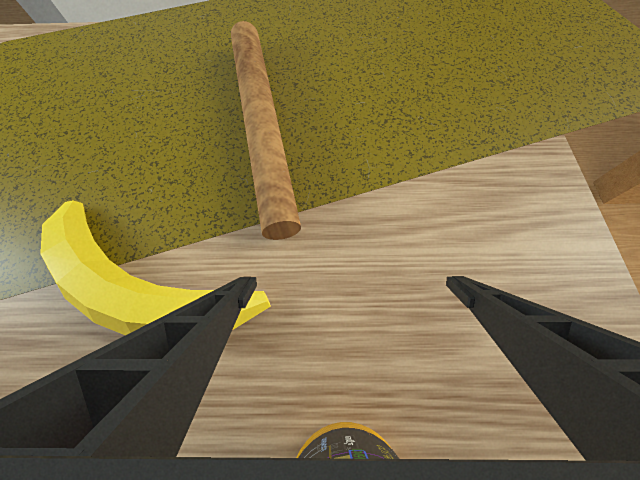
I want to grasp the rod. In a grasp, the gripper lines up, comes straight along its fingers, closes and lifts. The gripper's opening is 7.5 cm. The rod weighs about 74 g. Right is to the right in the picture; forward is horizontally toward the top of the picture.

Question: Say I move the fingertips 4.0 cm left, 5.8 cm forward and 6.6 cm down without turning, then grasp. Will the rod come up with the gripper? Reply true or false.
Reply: true
